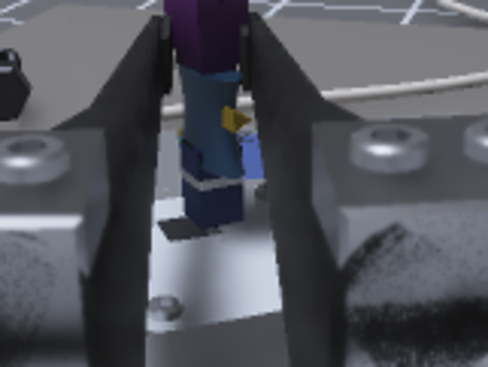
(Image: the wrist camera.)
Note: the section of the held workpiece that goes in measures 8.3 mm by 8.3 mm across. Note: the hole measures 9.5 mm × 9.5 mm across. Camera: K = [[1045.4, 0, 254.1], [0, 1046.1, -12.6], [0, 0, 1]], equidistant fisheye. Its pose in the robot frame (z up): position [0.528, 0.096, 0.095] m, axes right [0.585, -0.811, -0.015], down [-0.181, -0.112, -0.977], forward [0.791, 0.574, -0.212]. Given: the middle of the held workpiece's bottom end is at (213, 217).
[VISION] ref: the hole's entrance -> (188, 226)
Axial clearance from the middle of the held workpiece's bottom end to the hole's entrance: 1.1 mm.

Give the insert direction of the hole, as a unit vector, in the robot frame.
[0.00, 0.00, -1.00]
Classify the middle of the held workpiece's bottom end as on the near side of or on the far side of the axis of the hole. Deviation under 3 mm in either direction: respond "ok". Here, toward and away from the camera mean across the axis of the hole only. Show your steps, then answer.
Tip at (213, 217), hole at (188, 226)
Gap along the axis ≈ 1.1 mm
Pushed straight in, it lands at (214, 223)
Its miss has a component of 2.6 px to the far side
Scale that way ≈ 2.36 px/mm
Offset = 2.6 / 2.36 = 1.1 mm
Answer: ok
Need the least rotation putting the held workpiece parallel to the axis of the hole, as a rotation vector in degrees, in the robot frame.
[2, -1, 0]
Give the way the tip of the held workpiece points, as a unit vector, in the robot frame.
[-0.02, -0.04, -1.00]
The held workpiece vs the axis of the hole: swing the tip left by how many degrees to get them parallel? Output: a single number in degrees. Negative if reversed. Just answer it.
1
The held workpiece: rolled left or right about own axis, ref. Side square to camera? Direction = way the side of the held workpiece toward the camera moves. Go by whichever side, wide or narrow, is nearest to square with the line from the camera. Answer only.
Right
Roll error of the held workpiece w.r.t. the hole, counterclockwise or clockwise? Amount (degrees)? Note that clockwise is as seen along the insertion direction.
Unclear from this view: somewhere between 11 deg clockwise and 20 deg counterclockwise. I'd look again from closer, or from another side.
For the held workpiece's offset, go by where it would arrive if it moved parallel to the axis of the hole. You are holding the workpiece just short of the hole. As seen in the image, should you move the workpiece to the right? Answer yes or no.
No
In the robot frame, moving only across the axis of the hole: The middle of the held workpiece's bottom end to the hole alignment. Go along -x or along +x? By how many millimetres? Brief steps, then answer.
Move right ≈ -4.7 mm, along [0.64, -0.77, 0.00]
Move to the far side ≈ -1.1 mm, along [0.77, 0.64, 0.00]
x: -4.7 × 0.64 + -1.1 × 0.77 = -3.9 mm
Answer: -x, 3.9 mm
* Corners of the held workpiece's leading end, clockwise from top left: (185, 214), (225, 206), (243, 221), (202, 229)
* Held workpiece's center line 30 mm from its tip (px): (206, 55)
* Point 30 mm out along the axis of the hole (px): (181, 66)
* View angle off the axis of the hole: 65 deg
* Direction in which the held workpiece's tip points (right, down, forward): [0.03, 0.98, 0.17]
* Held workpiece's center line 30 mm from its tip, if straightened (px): (209, 57)
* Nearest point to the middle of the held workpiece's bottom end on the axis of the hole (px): (187, 221)
